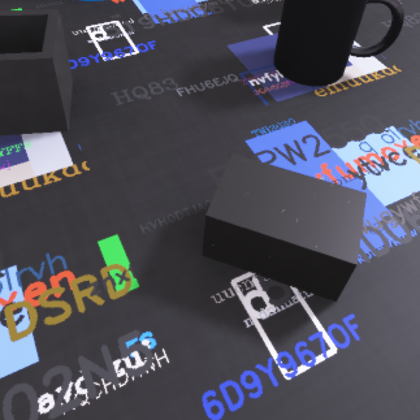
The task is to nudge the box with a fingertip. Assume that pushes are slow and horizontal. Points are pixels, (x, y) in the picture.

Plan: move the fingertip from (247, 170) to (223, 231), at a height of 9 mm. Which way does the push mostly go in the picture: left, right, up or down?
down

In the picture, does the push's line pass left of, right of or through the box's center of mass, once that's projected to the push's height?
Left of it

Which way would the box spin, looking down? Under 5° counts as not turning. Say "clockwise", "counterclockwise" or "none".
counterclockwise
